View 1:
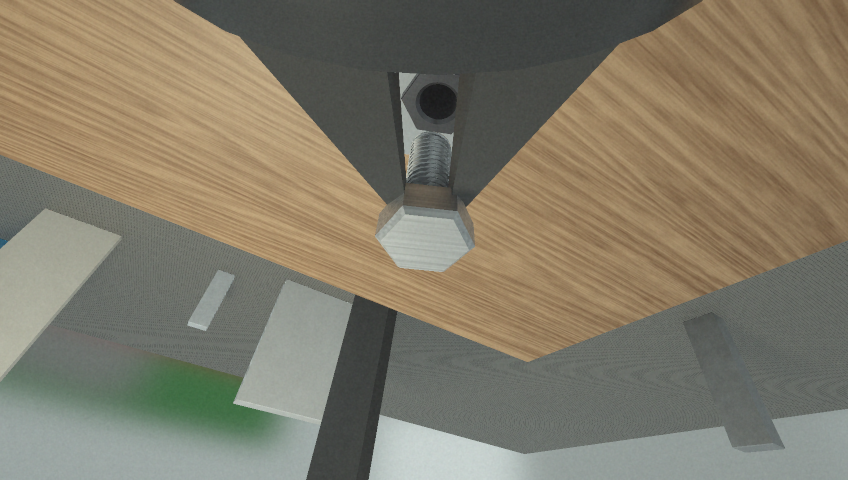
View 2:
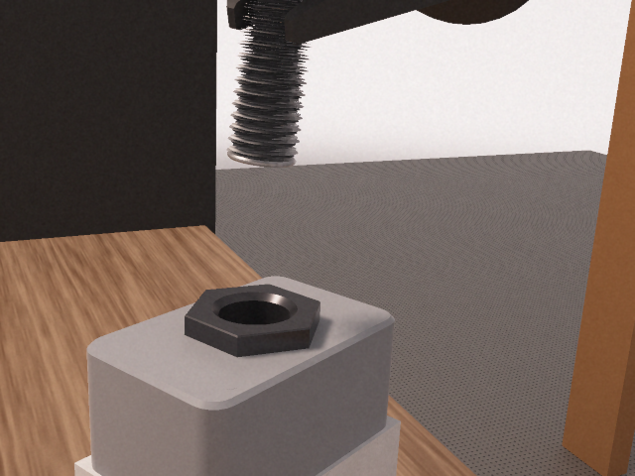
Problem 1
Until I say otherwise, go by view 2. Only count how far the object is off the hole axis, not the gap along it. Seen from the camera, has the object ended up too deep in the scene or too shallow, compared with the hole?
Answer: Too deep
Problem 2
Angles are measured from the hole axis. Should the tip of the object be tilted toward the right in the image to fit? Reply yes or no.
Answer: yes
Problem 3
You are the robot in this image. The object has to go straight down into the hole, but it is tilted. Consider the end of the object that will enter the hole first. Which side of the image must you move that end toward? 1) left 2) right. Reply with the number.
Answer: 2
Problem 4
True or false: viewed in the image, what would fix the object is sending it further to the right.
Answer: False
